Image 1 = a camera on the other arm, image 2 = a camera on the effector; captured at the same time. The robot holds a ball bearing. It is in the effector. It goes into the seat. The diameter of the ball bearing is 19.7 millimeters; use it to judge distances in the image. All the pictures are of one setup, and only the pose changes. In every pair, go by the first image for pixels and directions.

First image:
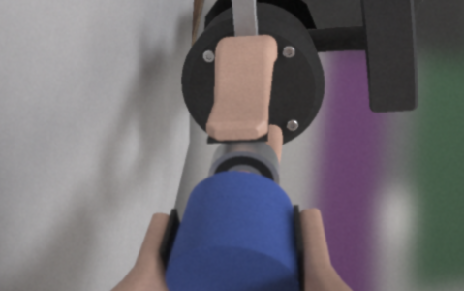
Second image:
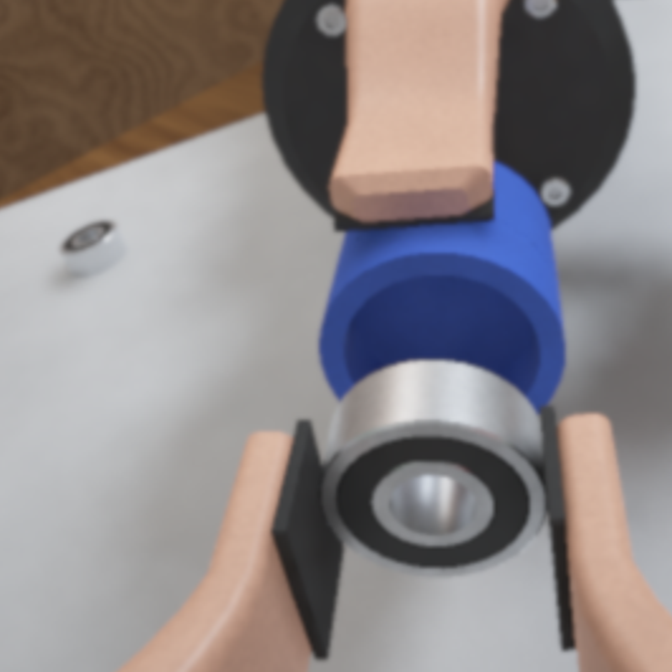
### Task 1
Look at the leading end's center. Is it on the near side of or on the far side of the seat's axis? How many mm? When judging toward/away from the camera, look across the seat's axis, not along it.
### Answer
0 mm
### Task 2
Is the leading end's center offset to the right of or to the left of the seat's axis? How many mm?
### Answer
0 mm
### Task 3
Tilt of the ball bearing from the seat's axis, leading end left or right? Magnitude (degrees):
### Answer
0°

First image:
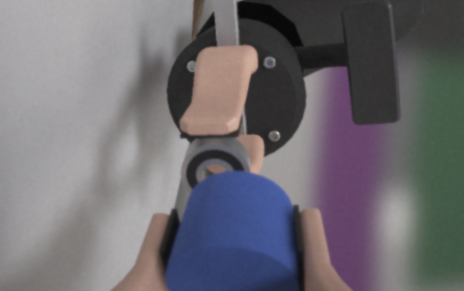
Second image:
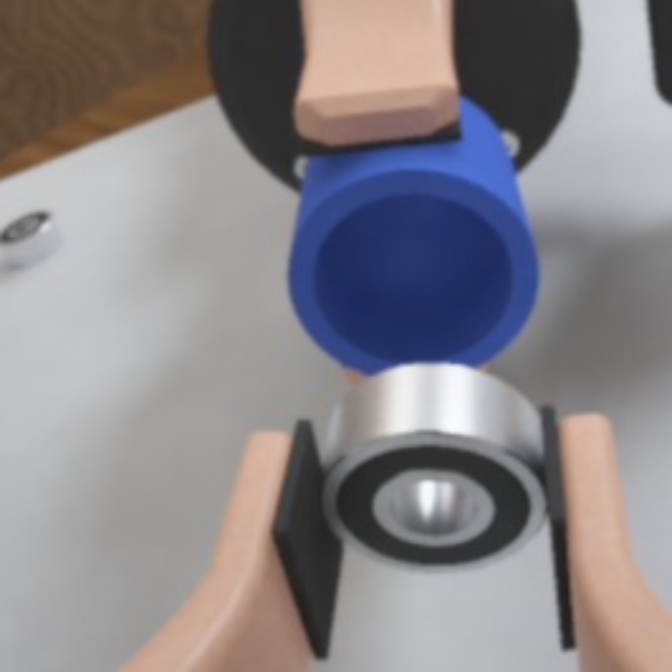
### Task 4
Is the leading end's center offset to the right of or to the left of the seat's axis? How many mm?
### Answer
Left, 8 mm
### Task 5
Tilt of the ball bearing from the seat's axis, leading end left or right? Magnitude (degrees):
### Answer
Right, 3°

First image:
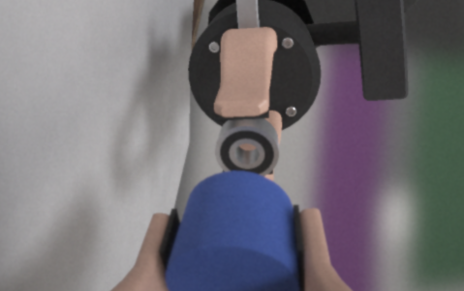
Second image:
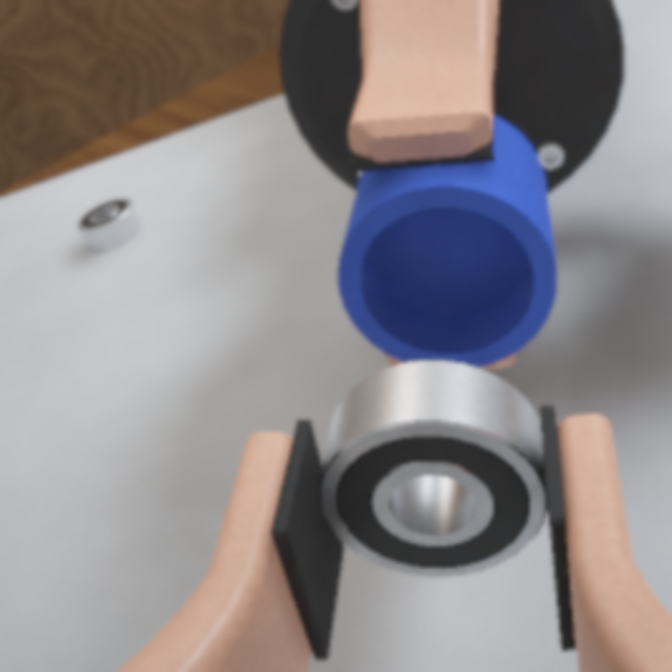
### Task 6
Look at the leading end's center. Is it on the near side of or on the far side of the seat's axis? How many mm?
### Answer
0 mm
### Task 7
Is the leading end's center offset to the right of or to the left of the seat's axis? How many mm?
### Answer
0 mm
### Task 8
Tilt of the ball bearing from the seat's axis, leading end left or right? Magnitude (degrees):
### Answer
0°

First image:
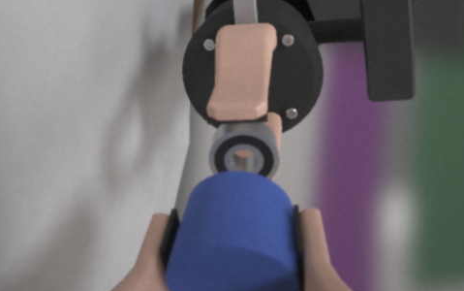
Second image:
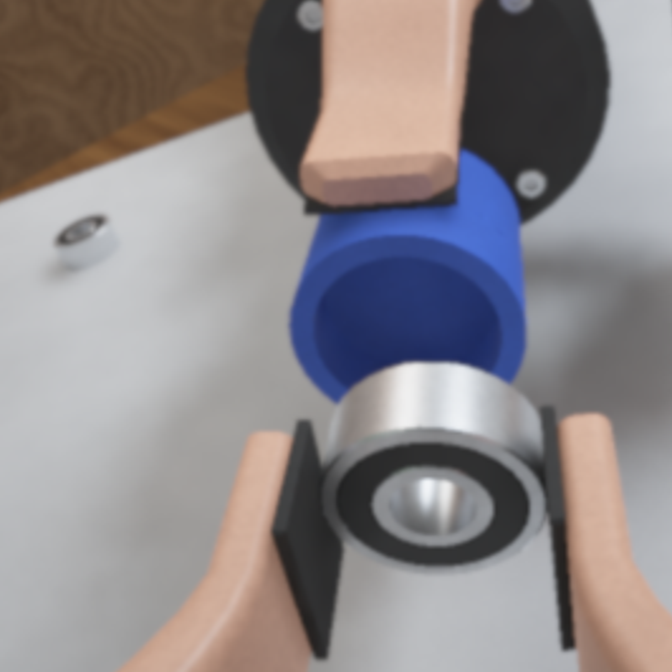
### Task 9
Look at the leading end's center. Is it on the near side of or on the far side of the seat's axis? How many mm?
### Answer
Near side, 4 mm
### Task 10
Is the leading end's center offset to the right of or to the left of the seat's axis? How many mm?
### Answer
Left, 1 mm
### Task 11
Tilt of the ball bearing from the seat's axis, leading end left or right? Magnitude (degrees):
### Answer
Right, 3°

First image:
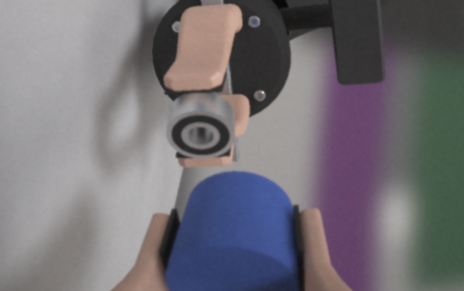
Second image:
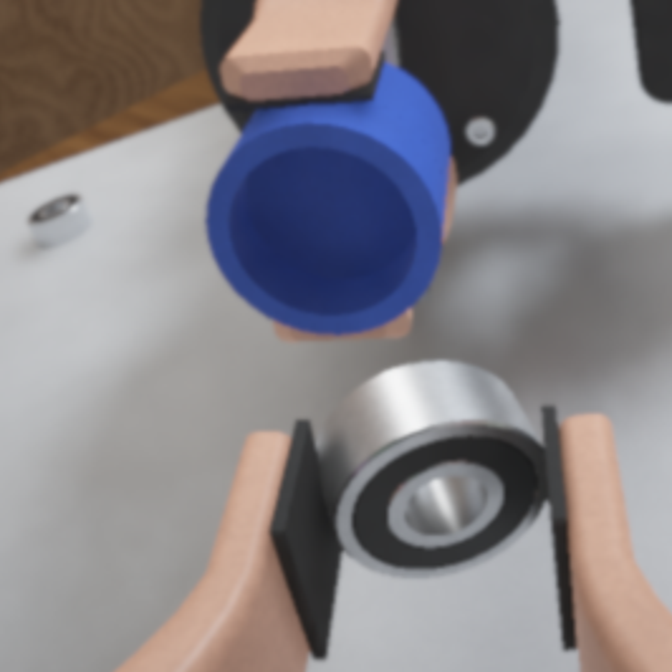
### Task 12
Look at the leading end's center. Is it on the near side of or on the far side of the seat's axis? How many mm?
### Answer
Near side, 6 mm
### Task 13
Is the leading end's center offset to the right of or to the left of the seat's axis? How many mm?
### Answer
Left, 14 mm
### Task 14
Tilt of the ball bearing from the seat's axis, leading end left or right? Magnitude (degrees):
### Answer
Right, 10°

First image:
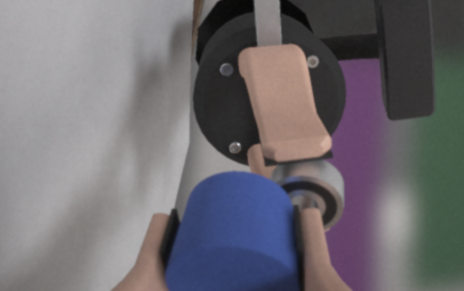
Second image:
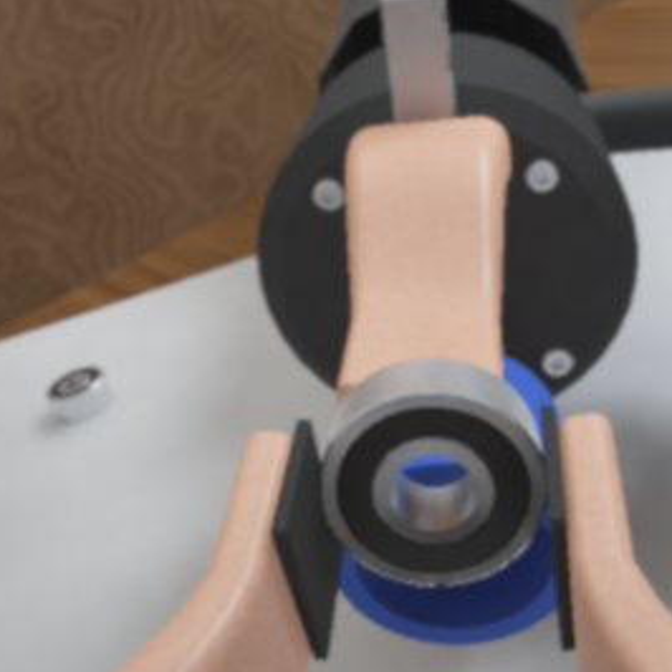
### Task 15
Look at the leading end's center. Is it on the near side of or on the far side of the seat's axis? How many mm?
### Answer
Near side, 1 mm
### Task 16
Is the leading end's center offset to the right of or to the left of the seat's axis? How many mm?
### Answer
Right, 15 mm
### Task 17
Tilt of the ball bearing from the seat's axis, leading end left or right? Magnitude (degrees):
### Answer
Left, 9°
